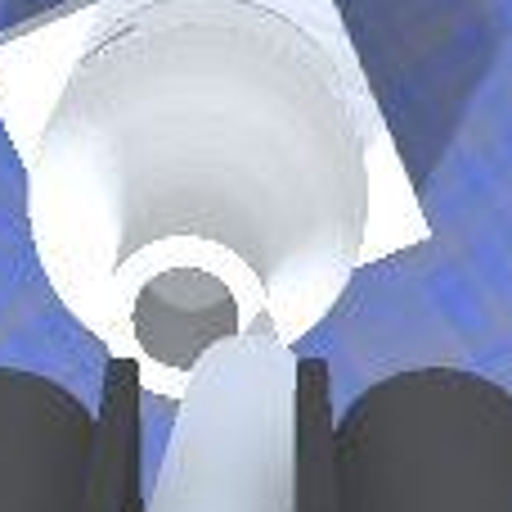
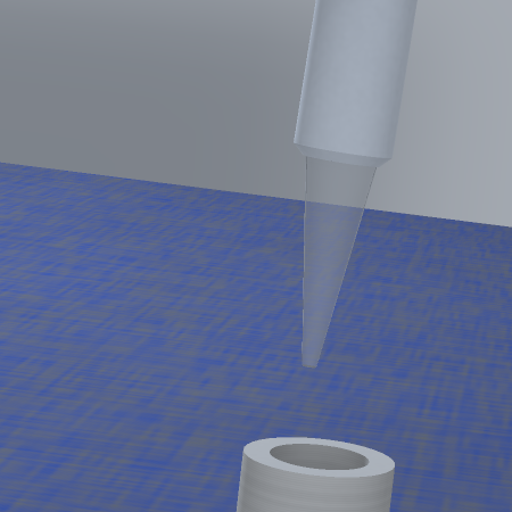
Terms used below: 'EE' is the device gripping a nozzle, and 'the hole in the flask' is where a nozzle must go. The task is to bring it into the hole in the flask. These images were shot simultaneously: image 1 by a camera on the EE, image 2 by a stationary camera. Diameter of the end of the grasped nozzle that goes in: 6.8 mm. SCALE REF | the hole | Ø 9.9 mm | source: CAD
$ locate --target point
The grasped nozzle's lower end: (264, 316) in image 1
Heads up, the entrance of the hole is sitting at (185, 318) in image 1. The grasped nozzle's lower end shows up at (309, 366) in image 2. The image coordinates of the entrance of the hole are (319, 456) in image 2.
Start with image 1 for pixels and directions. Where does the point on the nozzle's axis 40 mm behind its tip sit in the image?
(229, 486)

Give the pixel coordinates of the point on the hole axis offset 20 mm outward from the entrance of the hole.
(177, 388)

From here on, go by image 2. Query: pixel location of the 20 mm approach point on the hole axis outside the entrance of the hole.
(342, 258)

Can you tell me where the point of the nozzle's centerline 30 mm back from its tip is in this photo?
(358, 54)

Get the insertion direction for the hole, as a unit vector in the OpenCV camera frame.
[-0.12, 0.99, 0.10]

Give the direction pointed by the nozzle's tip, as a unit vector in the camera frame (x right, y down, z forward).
[-0.16, 0.99, 0.05]

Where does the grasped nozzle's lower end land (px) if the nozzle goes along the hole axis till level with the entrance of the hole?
(296, 473)

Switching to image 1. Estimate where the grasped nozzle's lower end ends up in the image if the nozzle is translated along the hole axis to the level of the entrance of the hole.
(263, 283)

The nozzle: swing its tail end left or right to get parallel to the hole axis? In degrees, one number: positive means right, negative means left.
4

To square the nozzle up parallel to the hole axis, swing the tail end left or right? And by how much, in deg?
right, 4°

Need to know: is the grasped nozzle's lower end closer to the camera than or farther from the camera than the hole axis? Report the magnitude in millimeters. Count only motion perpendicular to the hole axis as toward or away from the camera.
closer, 3.7 mm

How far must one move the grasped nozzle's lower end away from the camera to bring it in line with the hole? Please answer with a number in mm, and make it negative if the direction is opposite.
3.7
